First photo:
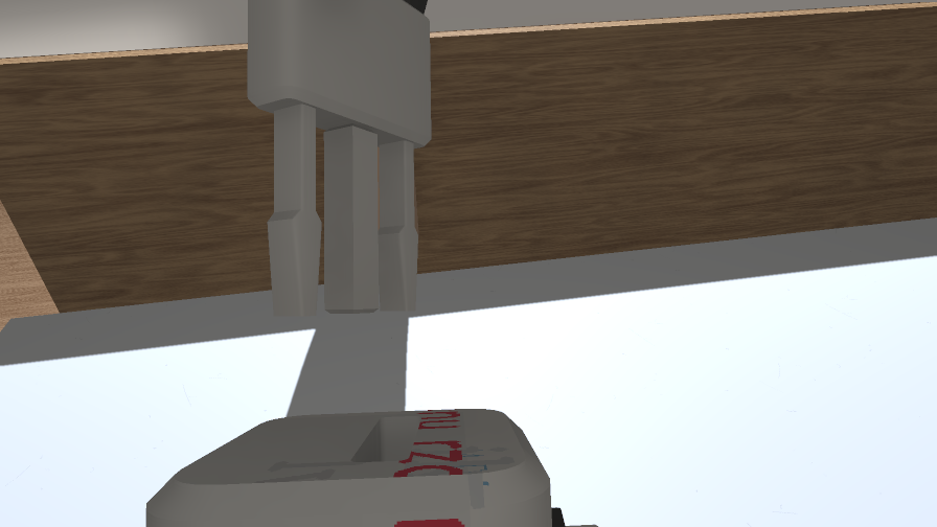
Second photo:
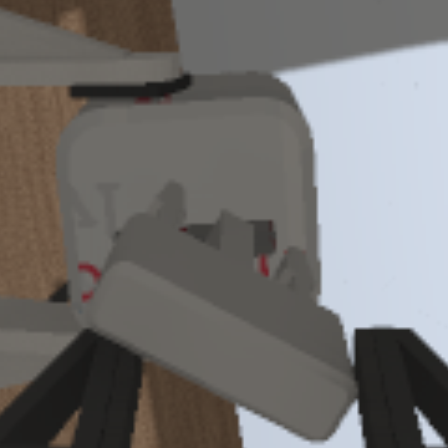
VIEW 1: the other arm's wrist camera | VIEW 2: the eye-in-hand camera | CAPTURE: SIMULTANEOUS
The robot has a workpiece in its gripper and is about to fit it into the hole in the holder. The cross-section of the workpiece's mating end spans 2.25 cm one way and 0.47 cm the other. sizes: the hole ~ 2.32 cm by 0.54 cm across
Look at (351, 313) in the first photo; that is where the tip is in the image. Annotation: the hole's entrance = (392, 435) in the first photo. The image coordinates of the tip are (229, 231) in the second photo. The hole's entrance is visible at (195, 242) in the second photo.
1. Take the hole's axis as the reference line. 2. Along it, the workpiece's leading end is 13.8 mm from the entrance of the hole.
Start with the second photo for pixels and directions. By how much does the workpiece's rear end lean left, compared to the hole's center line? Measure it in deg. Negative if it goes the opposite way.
+1

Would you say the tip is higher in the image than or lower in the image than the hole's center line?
higher

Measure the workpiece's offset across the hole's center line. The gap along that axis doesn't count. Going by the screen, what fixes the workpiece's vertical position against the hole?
Bring it lower

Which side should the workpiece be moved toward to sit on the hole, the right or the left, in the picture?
left

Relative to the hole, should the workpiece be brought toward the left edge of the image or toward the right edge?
It should be brought toward the left edge.

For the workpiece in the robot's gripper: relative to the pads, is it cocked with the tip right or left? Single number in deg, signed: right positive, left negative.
0

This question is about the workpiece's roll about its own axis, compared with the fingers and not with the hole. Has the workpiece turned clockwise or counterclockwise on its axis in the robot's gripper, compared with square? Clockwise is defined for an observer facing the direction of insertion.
clockwise

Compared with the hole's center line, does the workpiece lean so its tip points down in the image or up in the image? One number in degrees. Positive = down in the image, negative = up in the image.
-1

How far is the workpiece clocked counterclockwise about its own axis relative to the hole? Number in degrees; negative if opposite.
-33

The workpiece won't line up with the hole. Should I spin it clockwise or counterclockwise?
Spin it 33° counterclockwise.

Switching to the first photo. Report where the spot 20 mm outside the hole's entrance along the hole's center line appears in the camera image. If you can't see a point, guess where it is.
(387, 257)

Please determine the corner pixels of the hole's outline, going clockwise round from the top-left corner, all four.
(380, 417), (422, 415), (408, 460), (348, 462)

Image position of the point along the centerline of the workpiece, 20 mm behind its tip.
(350, 151)

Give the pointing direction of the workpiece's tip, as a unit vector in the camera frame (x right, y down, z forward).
[0.02, 1.00, -0.06]

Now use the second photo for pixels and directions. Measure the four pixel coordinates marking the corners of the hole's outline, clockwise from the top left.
(113, 230), (274, 219), (276, 255), (116, 266)

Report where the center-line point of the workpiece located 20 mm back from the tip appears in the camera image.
(226, 281)

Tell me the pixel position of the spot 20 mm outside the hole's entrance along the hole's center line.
(191, 286)

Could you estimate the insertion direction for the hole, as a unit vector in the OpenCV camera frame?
[-0.03, -0.23, 0.97]

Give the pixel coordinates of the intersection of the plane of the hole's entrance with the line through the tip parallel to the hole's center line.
(229, 205)

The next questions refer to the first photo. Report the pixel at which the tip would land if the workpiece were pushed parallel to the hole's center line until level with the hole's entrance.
(354, 427)

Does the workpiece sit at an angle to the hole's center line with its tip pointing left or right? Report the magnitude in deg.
1° left
